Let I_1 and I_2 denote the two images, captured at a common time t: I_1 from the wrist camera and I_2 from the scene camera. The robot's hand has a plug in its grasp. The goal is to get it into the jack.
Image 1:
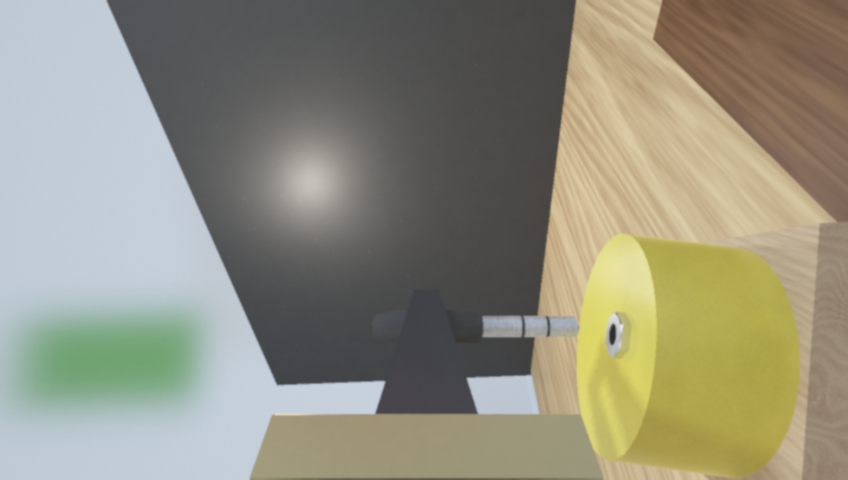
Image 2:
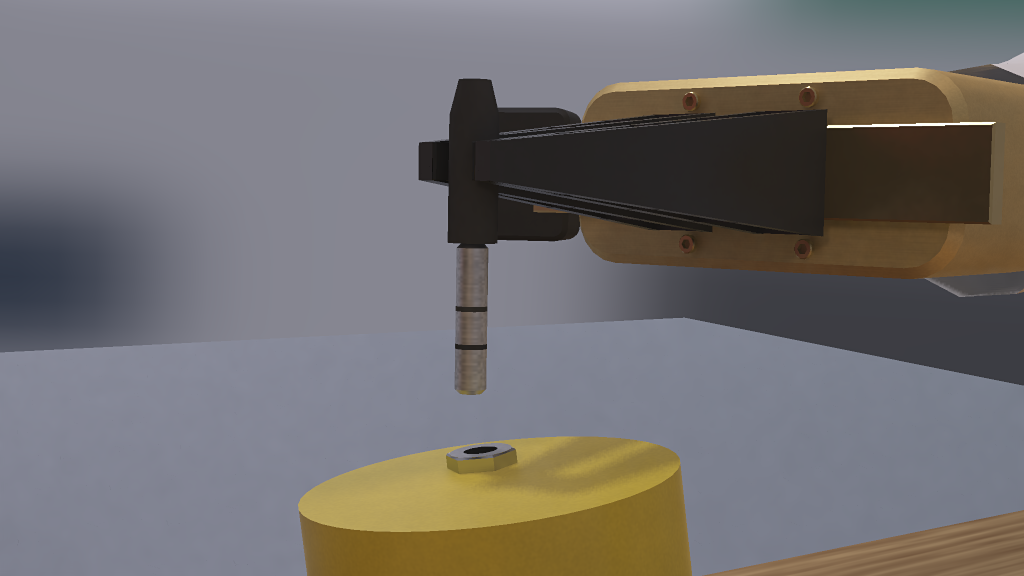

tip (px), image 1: [577, 326]
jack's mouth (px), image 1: [612, 334]
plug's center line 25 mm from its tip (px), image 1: [495, 326]
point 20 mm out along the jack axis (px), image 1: [547, 325]
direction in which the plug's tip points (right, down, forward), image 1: [1.00, 0.00, 0.00]
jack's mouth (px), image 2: [480, 450]
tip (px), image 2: [470, 393]
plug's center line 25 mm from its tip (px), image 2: [472, 268]
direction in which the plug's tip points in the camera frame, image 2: [-0.02, 1.00, 0.06]
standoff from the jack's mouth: 11 mm
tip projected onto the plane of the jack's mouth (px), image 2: [476, 448]
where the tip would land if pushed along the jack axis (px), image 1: [615, 331]
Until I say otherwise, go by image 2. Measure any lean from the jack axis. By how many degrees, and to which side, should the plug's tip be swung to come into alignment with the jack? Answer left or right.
8 degrees, right
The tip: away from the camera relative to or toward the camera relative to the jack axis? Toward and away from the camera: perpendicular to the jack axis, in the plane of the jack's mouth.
away
